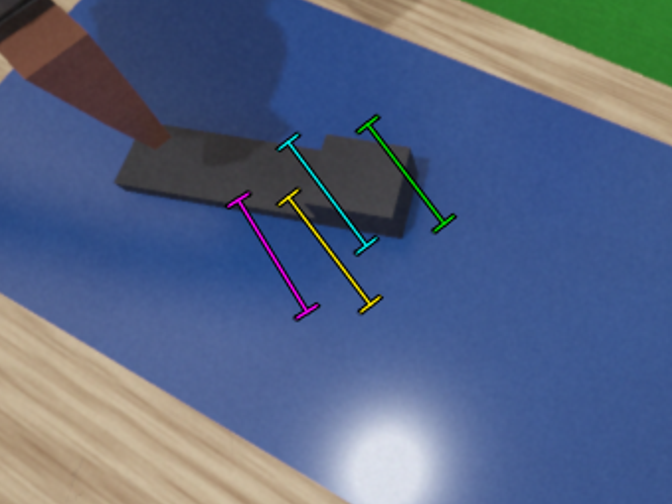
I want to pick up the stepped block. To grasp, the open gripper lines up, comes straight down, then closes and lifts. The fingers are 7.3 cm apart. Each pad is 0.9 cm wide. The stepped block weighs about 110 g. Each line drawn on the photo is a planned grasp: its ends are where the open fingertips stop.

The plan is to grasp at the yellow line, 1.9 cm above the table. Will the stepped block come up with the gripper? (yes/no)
no
